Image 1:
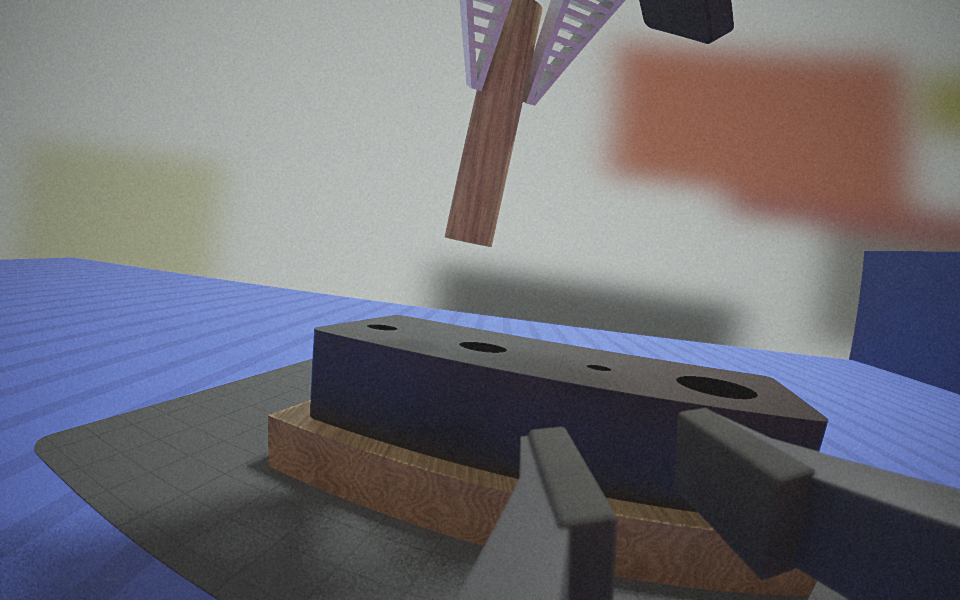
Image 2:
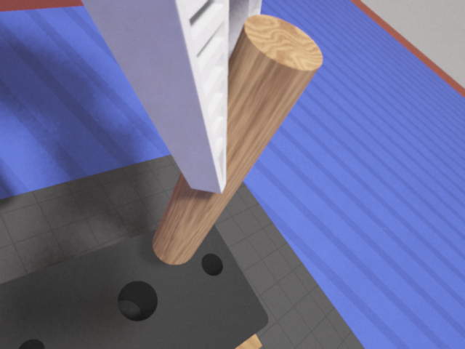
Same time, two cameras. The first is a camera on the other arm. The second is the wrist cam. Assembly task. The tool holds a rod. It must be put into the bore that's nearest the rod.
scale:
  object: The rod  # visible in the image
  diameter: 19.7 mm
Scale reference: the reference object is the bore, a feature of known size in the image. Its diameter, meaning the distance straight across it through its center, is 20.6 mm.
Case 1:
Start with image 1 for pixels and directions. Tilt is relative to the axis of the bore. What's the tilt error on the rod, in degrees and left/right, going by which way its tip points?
5° left
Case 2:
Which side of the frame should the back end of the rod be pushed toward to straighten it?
Left
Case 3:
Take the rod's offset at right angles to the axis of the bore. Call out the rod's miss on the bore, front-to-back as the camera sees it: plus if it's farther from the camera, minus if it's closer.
-5 mm
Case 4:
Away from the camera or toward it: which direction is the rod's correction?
Away from the camera.
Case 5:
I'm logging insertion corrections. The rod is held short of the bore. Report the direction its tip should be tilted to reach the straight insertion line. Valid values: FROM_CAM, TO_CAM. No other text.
TO_CAM
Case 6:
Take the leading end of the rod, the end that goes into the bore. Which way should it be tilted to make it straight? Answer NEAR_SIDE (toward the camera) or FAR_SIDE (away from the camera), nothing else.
NEAR_SIDE
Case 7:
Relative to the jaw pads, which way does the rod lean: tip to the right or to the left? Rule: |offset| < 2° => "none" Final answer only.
Left
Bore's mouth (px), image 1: [483, 347]
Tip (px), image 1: [468, 242]
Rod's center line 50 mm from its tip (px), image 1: [493, 124]
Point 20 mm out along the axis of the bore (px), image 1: [489, 300]
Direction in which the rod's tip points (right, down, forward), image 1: [-0.21, 0.97, 0.15]
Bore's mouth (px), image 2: [138, 300]
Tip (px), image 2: [174, 244]
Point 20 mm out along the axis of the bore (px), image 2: [149, 286]
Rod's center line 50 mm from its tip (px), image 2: [207, 182]
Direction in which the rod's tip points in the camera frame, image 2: [-0.36, 0.58, 0.73]
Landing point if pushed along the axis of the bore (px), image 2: [148, 278]
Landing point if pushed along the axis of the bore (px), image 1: [455, 345]
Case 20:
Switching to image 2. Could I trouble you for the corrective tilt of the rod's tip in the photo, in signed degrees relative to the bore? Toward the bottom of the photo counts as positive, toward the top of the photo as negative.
+2°
